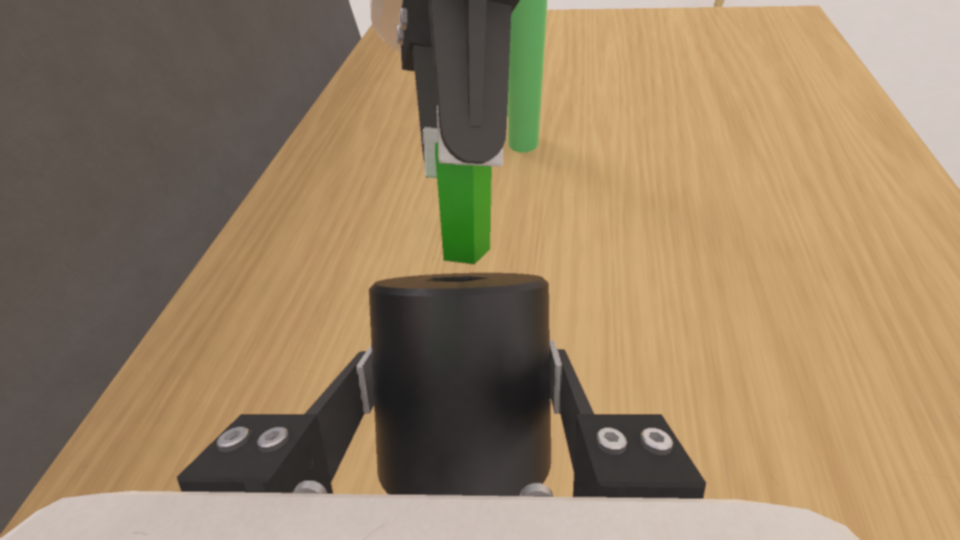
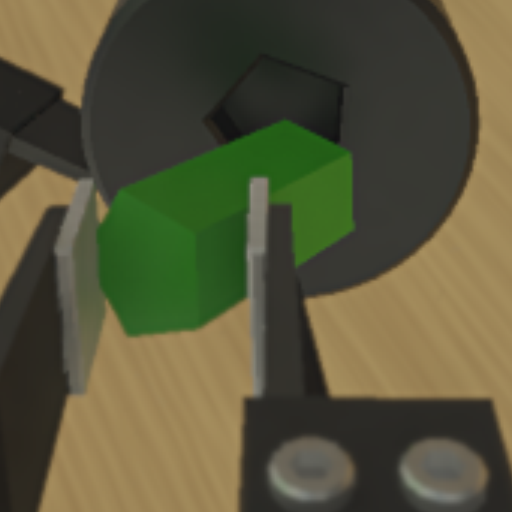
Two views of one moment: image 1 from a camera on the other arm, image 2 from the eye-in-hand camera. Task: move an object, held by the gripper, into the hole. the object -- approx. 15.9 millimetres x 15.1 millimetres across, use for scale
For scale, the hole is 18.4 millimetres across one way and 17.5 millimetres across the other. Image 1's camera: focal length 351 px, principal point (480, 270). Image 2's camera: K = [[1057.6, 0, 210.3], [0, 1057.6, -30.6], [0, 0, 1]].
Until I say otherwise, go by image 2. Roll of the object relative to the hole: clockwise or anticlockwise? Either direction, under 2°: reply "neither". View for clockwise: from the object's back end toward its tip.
anticlockwise
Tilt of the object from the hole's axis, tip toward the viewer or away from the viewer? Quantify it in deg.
11° away
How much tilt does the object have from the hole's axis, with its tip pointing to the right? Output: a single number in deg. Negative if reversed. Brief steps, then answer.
Tip at (304, 183)
30 mm back along its center line: (158, 260)
If it were straight, that would be at (311, 330)
The difference has a component of 153.3 px to the left
At about 9.83 px/mm, that's 153.3 / 9.83 = 15.6 mm
Its back end leans asin(15.6 / 30) = 31° that way, so its tip points to the right
Answer: +31
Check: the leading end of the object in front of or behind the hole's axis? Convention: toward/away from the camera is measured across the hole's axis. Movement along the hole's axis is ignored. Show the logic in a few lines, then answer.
Image 2: tip at (304, 183), hole at (282, 125)
Image 1: tip at (464, 250), hole at (455, 278)
Let g be the gap along the axis, d the offset away from image 2's camera, and s the offset to the right in image 2
s ≈ 2.7 mm
In image 2 it looks 7.2 mm out along the axis: 0.43 g + 0.9 d - 0.02 s = 7.2
In image 1 it looks 8.8 mm out along the axis: 1.0 g + 0.02 d + 0.08 s = 8.8
Solving: g = 8.5 mm, d = 4.0 mm
Answer: behind
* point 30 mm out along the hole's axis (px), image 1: (452, 180)
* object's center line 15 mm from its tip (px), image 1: (462, 207)
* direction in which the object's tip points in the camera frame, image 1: [0.00, 0.80, 0.60]
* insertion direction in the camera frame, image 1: [0.03, 1.00, 0.06]
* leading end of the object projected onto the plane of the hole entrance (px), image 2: (303, 152)
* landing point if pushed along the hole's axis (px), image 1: (465, 277)
